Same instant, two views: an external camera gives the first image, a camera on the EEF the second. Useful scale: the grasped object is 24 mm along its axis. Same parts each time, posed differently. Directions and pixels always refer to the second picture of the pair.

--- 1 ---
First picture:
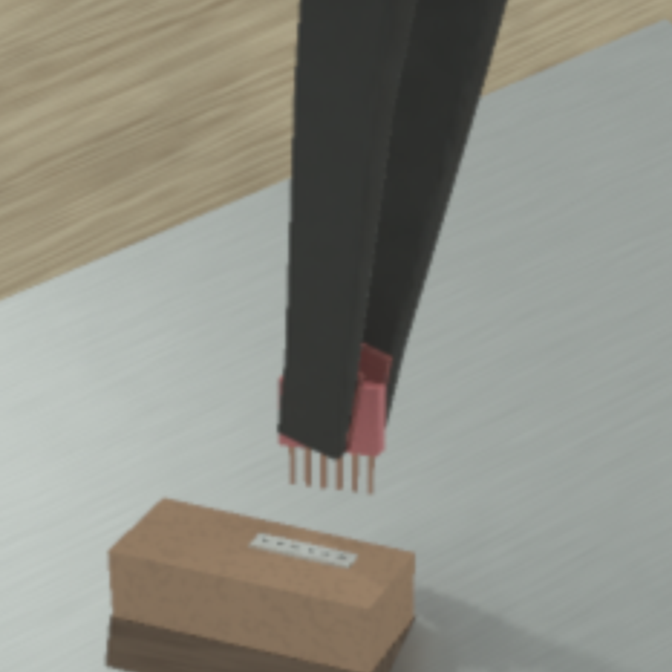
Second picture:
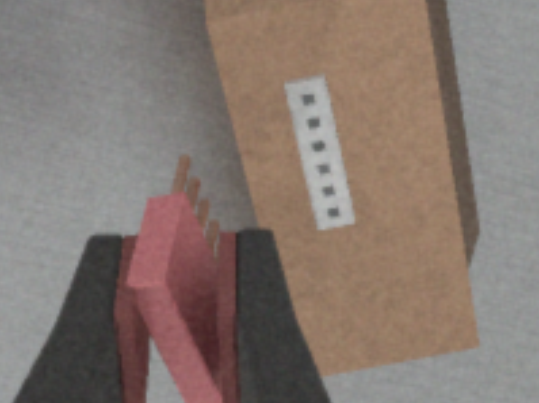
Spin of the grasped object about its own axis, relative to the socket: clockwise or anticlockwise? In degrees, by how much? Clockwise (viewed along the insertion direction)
Anticlockwise, 6°

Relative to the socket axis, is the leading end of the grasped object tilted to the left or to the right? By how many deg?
Right, 10°

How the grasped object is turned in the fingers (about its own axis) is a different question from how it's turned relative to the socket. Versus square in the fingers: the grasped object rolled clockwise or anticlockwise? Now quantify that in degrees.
Anticlockwise, 16°

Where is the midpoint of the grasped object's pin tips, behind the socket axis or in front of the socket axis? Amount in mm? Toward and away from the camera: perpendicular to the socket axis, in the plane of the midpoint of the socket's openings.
Behind, 1.5 mm

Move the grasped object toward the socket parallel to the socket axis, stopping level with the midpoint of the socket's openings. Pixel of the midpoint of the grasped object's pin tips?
(208, 178)

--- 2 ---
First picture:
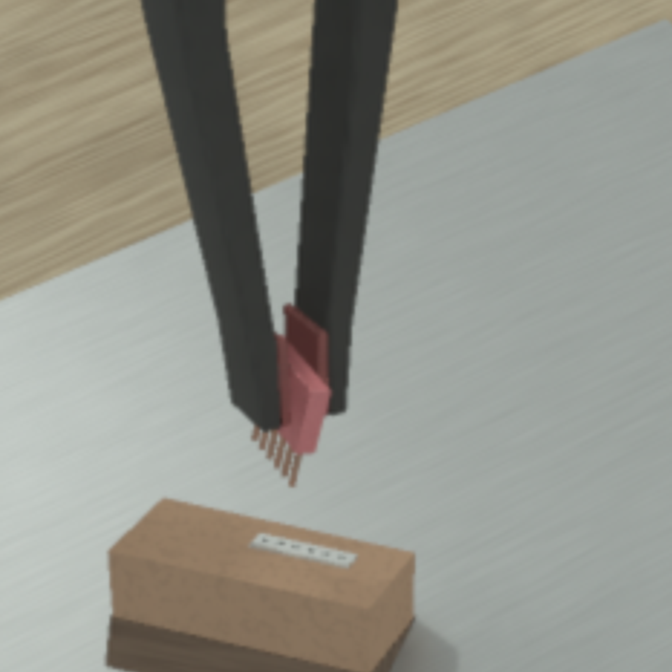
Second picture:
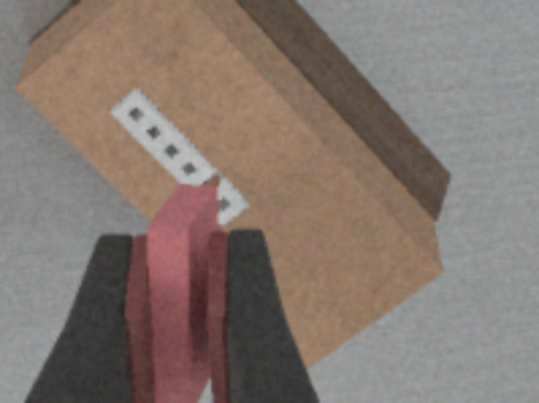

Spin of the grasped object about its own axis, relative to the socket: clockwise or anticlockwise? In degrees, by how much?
Clockwise, 40°

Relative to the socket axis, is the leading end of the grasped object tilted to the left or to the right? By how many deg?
Right, 11°

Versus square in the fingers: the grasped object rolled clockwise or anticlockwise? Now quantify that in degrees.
Clockwise, 2°

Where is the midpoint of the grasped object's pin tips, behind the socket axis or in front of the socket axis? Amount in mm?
Behind, 1.0 mm

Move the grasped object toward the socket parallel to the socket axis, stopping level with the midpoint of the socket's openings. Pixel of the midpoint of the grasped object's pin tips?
(223, 172)
